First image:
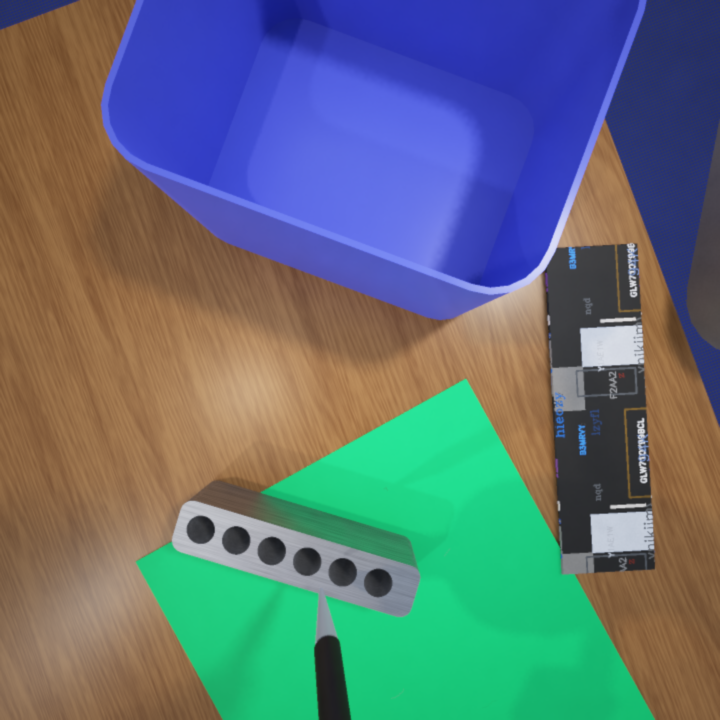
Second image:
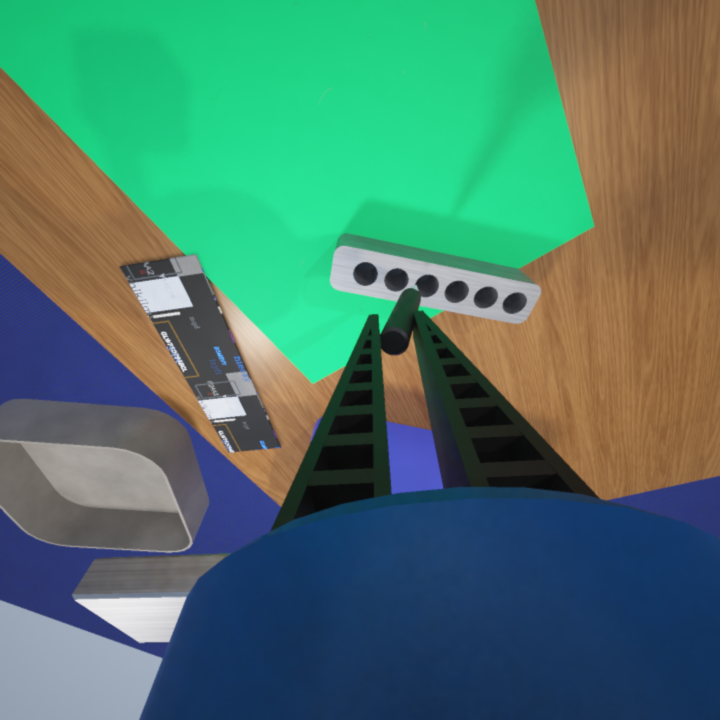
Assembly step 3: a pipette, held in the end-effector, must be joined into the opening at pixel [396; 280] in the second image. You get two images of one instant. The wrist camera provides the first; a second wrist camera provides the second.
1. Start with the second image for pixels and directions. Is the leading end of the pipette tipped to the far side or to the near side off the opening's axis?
Far side
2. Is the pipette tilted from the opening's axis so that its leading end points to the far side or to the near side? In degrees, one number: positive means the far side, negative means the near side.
13
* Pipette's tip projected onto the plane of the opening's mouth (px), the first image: (323, 572)
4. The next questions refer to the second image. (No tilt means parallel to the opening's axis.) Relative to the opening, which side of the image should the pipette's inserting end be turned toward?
Left
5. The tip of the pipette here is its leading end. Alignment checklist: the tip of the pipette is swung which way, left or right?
right
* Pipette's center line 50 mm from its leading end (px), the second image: (405, 312)
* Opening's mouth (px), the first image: (342, 572)
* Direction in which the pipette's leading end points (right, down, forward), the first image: [-0.21, -0.18, 0.96]
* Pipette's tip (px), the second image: (415, 286)
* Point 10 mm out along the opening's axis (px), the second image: (397, 286)
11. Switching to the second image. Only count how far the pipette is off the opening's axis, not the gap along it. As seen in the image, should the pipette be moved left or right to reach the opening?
Left
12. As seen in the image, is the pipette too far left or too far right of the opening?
Too far right
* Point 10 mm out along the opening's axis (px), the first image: (341, 585)
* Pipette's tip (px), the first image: (321, 589)
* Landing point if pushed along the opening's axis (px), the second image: (412, 278)
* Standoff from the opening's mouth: 12.4 mm
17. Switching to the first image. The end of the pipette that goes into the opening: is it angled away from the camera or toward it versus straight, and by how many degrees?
Toward the camera, 9°
